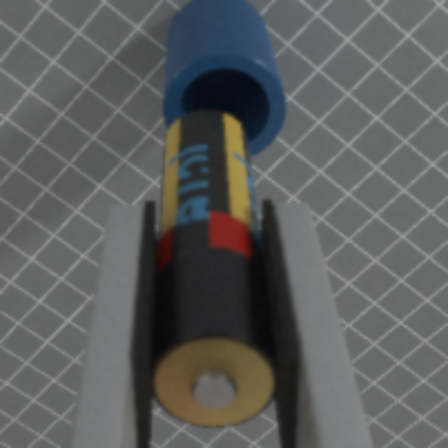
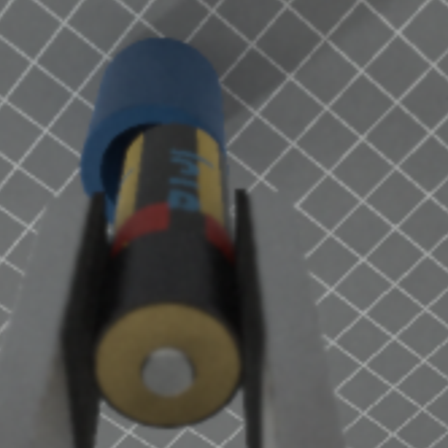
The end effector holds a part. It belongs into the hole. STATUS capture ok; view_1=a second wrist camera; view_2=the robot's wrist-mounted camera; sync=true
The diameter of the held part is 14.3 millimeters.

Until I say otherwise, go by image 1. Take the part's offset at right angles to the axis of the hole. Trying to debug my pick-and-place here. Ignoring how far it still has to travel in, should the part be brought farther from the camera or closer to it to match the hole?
Closer
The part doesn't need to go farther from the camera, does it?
No, it doesn't.
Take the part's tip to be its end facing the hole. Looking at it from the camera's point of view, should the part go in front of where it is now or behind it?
front
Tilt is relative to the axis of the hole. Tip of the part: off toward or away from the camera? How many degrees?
Toward, 3°
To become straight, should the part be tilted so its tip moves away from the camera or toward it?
It should be tilted so its tip moves away from the camera.
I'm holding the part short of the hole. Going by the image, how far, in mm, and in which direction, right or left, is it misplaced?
3.6 mm, left
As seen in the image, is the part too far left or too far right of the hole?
Too far left
